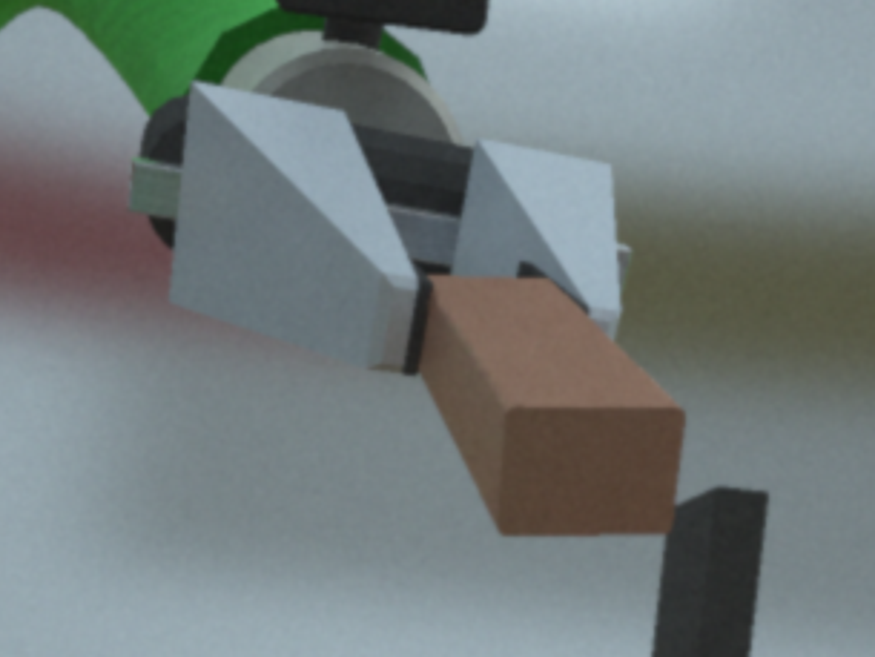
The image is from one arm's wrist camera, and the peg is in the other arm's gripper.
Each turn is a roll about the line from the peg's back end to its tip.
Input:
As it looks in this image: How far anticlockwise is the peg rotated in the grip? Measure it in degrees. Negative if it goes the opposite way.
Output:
+8

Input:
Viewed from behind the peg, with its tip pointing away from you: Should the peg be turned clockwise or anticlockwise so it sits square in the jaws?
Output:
Anticlockwise

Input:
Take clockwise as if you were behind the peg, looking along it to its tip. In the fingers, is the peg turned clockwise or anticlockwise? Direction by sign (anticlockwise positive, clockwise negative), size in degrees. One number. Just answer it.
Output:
-8
